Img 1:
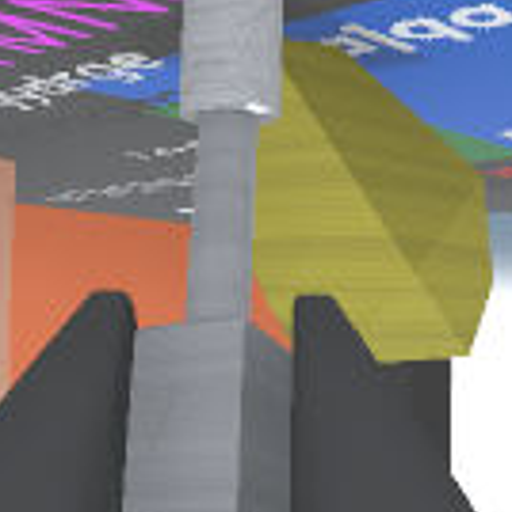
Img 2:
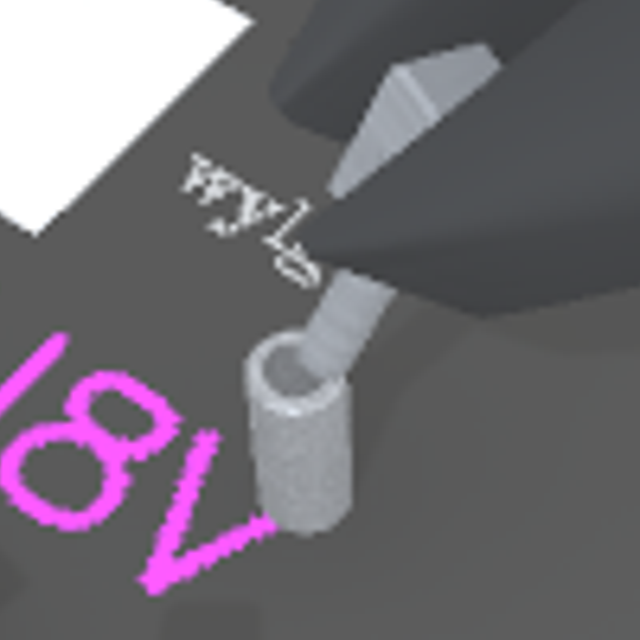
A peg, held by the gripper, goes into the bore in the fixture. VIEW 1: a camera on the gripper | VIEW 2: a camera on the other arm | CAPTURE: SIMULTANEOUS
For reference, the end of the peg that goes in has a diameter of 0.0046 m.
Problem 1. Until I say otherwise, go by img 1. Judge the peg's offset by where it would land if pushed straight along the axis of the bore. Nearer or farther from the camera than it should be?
nearer

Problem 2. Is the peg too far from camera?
No

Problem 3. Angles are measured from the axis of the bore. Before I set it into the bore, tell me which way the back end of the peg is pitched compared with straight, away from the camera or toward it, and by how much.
Toward the camera by 22°

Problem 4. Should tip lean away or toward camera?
toward

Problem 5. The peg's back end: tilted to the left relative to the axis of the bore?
Yes
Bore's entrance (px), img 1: (229, 118)
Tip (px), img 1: (228, 126)
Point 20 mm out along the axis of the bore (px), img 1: (224, 365)
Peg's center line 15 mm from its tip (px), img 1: (218, 301)
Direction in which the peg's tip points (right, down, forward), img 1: [0.01, -0.89, 0.46]
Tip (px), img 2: (322, 357)
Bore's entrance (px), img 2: (295, 369)
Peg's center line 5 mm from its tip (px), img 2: (343, 321)
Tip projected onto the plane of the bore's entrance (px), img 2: (323, 365)
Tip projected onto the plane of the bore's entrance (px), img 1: (228, 112)
